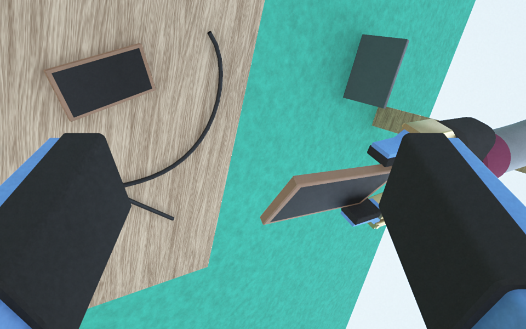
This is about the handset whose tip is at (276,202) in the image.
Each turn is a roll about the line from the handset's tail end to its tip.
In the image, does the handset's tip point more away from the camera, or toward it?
toward

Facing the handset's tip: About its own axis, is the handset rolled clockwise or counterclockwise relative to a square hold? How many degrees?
19° clockwise
